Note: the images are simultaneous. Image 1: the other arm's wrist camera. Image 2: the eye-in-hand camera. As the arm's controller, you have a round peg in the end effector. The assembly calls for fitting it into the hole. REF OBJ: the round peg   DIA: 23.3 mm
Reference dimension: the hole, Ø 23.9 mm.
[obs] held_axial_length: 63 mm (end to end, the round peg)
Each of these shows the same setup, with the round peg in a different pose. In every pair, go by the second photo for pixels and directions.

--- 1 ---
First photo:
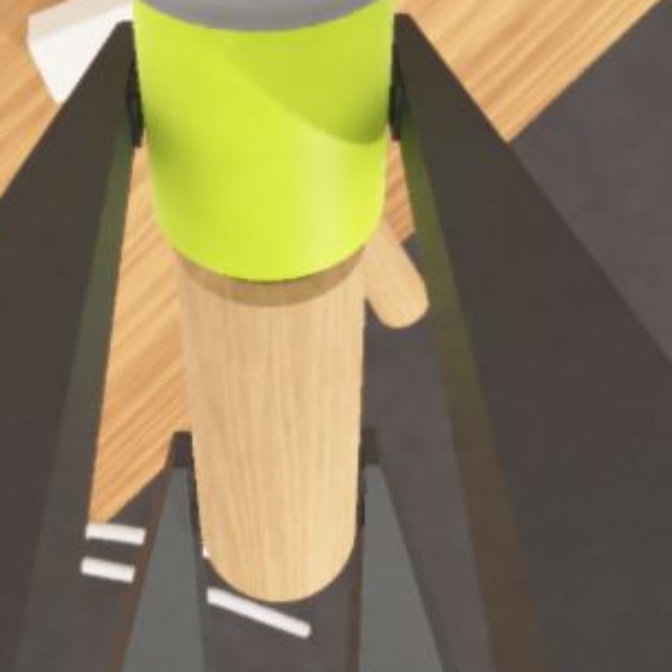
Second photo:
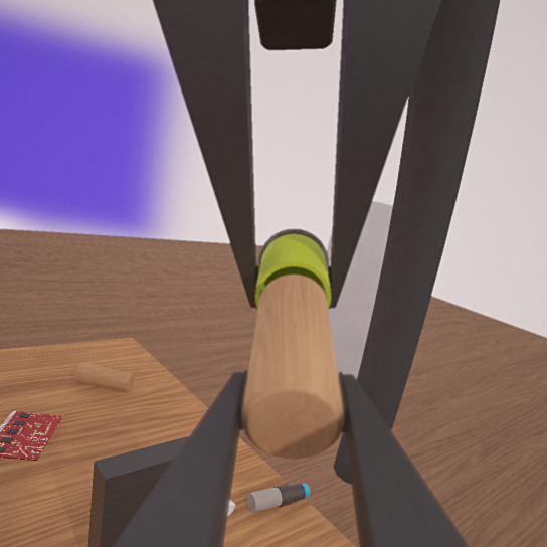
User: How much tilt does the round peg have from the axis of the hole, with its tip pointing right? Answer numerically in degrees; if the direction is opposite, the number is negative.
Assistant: -0.1
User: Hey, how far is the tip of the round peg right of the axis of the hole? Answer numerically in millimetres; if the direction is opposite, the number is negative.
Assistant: +0.1
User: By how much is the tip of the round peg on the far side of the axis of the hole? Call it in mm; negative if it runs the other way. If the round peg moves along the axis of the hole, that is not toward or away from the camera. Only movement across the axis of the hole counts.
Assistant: +0.1
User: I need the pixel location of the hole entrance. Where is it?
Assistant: [292, 297]
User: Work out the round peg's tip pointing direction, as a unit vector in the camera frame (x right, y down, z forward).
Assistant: [0.06, -0.49, 0.87]

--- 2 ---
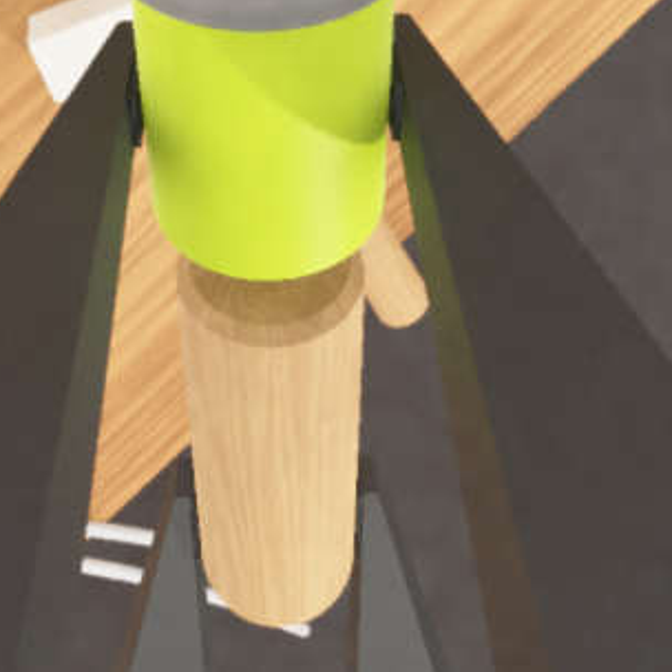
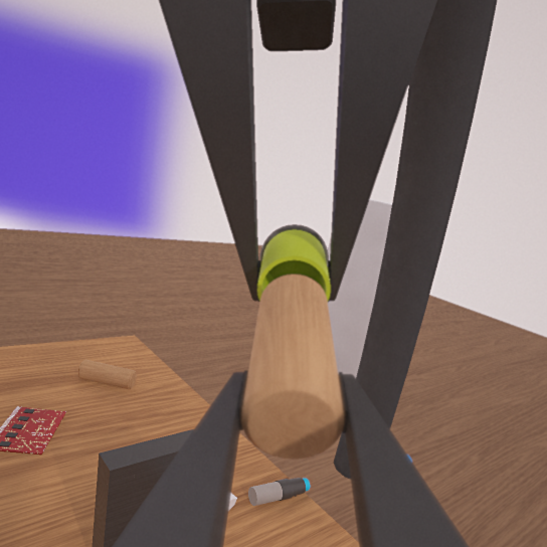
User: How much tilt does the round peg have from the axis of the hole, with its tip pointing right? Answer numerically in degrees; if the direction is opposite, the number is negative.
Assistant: 0.0
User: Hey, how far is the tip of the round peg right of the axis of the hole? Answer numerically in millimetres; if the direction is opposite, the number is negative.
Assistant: 0.0
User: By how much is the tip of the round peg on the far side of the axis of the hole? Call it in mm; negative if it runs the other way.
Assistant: 0.0
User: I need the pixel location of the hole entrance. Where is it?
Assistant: [293, 290]
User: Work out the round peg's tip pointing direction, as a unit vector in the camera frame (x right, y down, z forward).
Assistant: [0.06, -0.49, 0.87]

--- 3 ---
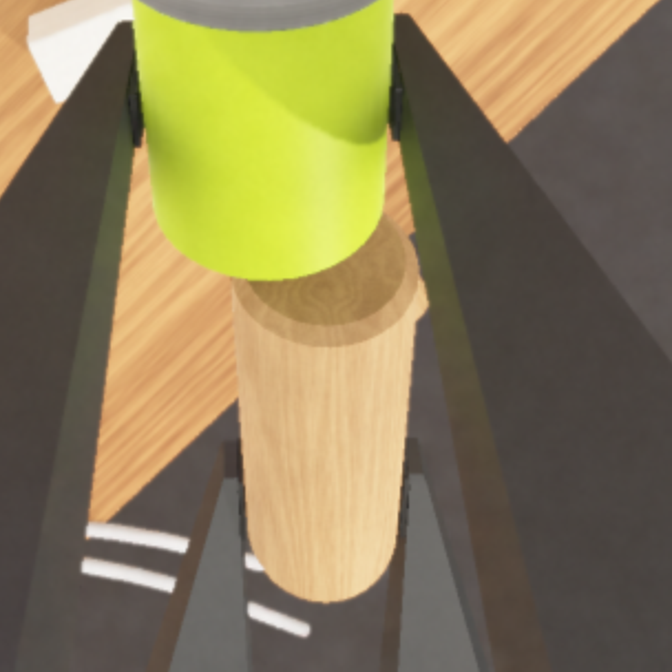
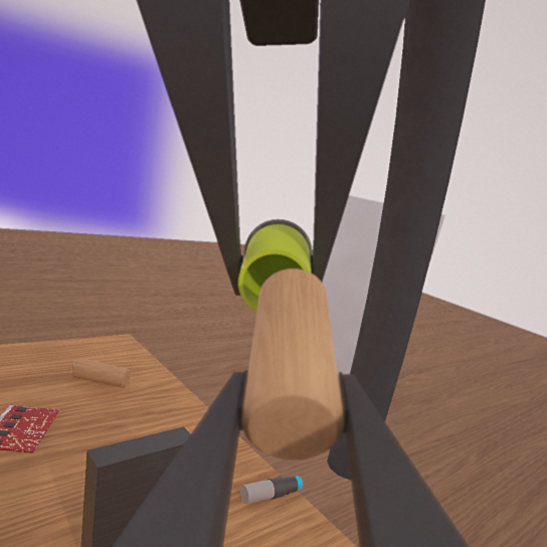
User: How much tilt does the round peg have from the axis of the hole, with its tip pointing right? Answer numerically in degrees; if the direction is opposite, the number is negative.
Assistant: -0.5
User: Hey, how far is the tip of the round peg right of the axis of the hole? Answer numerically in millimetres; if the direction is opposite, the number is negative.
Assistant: +6.6
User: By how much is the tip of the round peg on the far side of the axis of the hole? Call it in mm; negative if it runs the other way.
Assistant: -0.3
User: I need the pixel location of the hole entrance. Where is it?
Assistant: [274, 284]
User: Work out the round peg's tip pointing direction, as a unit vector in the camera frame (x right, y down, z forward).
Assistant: [0.05, -0.54, 0.84]

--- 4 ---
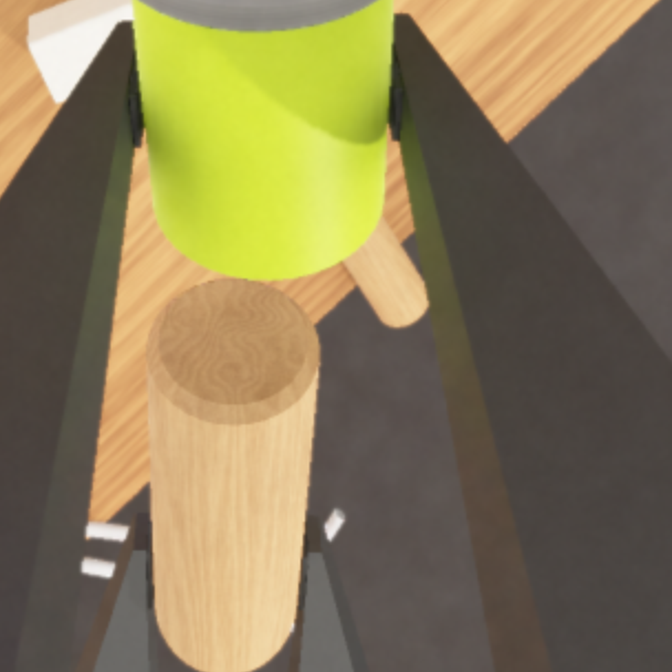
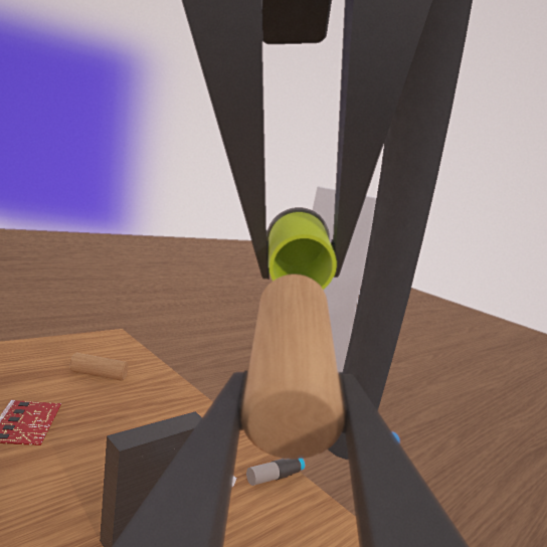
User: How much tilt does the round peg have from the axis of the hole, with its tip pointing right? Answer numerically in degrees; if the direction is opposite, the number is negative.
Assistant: +3.1
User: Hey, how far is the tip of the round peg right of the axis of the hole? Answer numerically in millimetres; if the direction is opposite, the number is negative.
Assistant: -5.4
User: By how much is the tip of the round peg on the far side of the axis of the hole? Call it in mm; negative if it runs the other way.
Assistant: +1.4
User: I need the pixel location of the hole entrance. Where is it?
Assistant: [302, 267]
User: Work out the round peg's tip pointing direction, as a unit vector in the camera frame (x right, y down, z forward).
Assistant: [0.06, -0.49, 0.87]
